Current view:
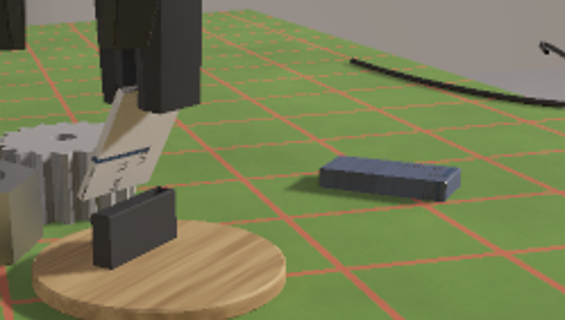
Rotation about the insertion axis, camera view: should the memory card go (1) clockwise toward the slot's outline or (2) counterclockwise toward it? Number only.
2
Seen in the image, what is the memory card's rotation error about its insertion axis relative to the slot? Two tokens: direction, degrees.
clockwise 6
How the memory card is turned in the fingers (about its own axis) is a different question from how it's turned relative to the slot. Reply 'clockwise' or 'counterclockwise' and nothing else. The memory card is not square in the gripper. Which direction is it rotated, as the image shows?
counterclockwise
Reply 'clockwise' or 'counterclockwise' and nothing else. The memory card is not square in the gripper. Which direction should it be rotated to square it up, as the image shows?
clockwise
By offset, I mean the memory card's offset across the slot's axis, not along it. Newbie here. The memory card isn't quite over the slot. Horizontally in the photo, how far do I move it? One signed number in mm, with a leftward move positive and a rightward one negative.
-5.2 mm
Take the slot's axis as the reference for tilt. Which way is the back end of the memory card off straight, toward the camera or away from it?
Toward the camera, by 19°.
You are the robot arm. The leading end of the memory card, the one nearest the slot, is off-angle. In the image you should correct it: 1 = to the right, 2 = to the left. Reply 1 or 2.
1
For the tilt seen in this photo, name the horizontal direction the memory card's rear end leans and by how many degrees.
Right, 21°
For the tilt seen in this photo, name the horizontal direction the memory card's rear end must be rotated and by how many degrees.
Left, 21°
